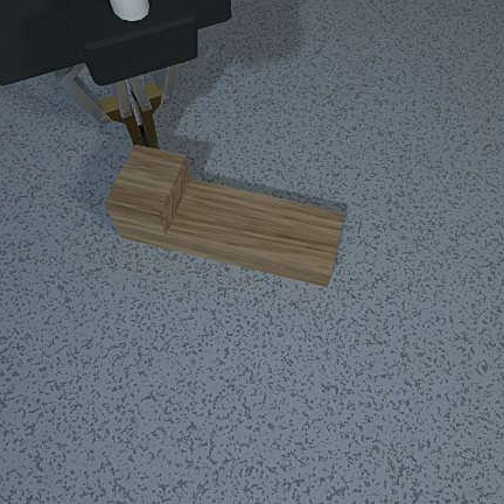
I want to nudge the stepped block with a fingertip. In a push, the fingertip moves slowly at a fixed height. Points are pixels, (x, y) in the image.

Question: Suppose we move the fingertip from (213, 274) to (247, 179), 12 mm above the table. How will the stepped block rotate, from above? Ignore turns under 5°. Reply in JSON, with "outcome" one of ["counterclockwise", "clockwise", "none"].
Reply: {"outcome": "counterclockwise"}
